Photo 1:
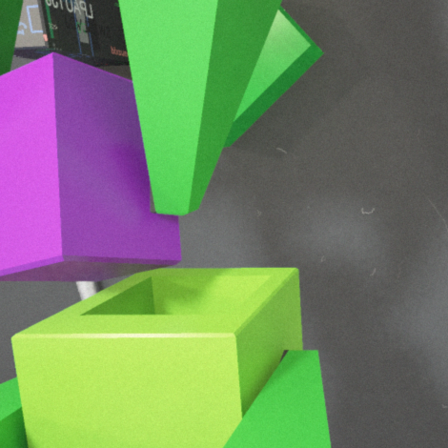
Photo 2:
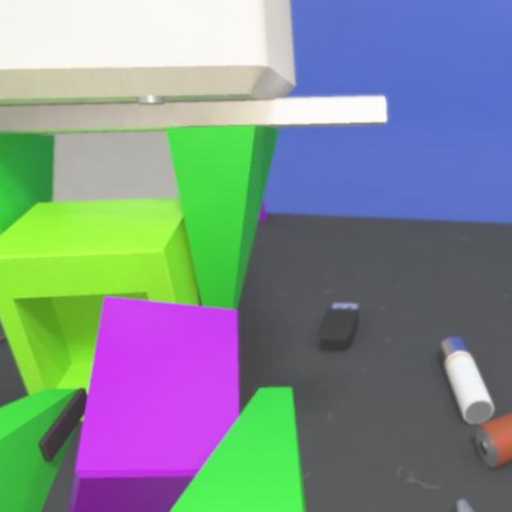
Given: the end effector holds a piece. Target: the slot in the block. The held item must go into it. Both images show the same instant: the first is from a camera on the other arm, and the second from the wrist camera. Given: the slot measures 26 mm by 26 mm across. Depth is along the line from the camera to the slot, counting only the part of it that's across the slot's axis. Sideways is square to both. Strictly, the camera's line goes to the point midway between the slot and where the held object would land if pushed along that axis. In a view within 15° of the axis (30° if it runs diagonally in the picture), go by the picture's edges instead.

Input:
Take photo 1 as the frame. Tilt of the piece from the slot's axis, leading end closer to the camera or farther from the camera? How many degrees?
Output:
closer, 20 deg
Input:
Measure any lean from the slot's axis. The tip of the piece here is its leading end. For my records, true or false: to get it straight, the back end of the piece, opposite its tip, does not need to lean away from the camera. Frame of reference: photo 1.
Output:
True
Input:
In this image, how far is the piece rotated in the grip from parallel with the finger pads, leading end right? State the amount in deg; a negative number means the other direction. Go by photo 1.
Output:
12
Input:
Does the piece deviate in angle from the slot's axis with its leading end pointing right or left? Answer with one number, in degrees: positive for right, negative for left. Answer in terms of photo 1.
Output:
-2
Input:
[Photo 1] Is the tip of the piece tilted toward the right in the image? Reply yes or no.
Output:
no
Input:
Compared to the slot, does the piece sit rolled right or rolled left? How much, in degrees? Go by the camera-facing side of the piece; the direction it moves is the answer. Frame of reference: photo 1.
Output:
left, 22 deg
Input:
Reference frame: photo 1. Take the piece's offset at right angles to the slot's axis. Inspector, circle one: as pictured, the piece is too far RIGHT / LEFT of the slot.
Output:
Left
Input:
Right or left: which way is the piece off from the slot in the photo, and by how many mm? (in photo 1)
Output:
Left, 16.8 mm
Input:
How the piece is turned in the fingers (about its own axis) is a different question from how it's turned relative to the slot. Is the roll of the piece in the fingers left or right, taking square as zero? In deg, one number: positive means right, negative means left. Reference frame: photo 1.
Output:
-25
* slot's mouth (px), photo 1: [186, 293]
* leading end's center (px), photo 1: [82, 272]
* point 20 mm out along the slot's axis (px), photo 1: [176, 190]
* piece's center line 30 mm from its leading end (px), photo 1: [74, 116]
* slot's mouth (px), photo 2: [96, 347]
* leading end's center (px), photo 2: [163, 337]
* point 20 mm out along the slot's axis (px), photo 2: [56, 411]
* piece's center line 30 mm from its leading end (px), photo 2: [152, 478]
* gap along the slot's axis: 5.6 mm
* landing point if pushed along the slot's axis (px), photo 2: [170, 322]
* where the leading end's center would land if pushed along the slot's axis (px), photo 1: [86, 301]
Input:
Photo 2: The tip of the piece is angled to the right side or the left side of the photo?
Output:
It is angled to the left side.
